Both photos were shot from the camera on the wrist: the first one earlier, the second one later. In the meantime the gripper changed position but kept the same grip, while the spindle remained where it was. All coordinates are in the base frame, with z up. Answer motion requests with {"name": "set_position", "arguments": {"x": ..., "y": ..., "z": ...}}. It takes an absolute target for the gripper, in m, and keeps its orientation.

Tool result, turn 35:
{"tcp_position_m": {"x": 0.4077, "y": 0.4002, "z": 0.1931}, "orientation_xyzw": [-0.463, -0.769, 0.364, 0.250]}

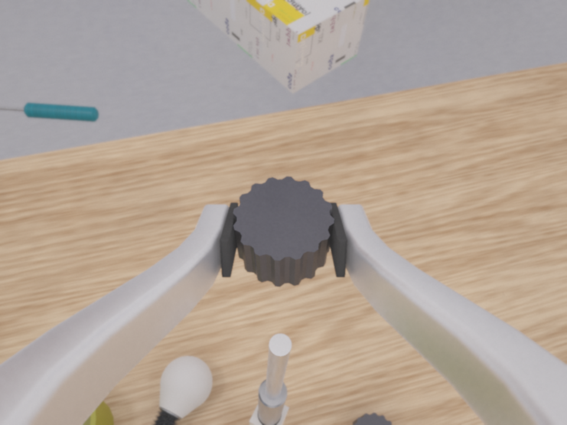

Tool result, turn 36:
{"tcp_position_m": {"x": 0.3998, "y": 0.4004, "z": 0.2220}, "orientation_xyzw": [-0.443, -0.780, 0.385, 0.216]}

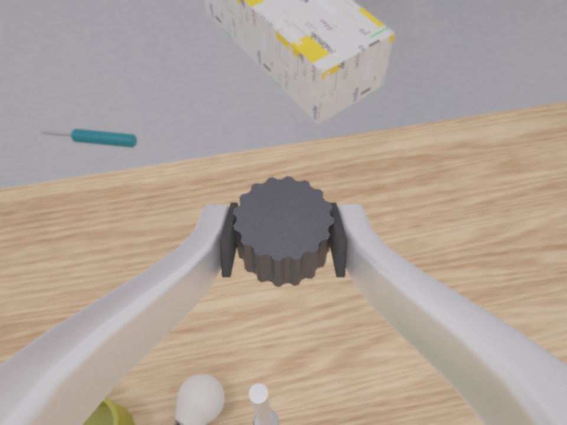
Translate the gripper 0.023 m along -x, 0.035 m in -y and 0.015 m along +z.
{"name": "set_position", "arguments": {"x": 0.3768, "y": 0.3654, "z": 0.2370}}
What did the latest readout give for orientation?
[-0.443, -0.780, 0.385, 0.216]
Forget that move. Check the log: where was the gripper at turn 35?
{"x": 0.4077, "y": 0.4002, "z": 0.1931}
